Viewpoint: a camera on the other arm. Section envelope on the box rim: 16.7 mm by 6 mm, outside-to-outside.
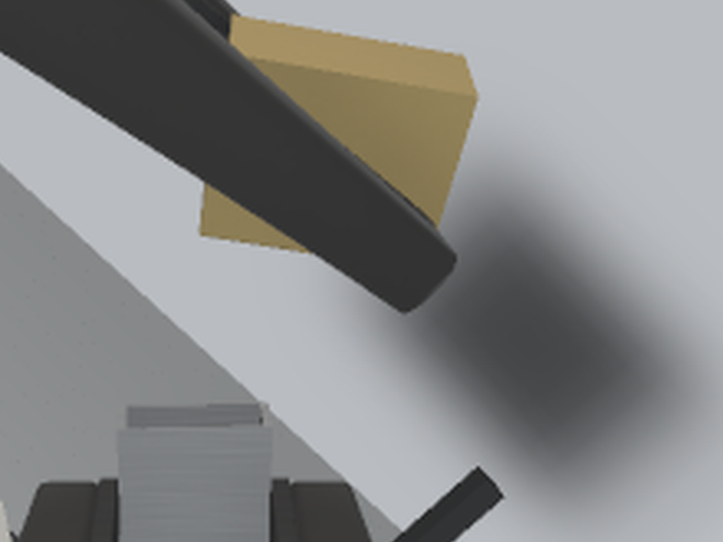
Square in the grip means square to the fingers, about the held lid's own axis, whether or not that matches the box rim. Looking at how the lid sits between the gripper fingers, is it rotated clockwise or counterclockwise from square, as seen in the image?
Clockwise
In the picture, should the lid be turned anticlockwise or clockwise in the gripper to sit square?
anticlockwise
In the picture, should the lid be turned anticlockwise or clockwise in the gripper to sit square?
anticlockwise
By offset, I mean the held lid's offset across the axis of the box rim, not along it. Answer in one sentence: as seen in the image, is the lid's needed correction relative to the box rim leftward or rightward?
Its needed correction is leftward.
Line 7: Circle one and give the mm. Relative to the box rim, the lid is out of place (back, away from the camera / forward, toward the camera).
Forward, toward the camera, 6.9 mm
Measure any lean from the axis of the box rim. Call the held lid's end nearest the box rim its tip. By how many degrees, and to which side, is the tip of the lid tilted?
9° to the left
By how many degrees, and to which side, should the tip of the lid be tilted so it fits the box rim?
9° to the right
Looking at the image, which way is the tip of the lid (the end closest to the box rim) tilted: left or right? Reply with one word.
left
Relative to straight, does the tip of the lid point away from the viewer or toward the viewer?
away
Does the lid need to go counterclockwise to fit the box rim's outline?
Yes
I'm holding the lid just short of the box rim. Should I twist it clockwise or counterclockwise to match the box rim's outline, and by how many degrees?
Counterclockwise, 4 degrees.
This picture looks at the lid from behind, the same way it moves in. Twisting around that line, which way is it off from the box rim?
Clockwise.
